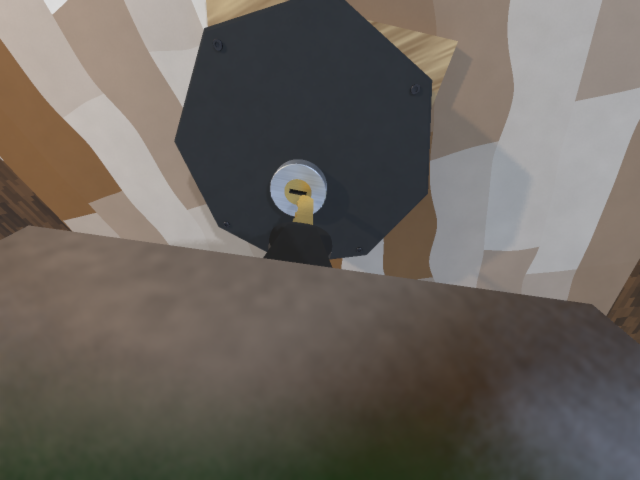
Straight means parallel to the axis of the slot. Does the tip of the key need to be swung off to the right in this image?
Yes.
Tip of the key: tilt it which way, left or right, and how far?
5° to the right
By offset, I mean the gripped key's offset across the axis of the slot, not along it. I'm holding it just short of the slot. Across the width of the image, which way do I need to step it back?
To the left.
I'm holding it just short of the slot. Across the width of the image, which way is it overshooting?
To the right.
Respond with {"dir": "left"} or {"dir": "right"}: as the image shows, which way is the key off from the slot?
{"dir": "right"}
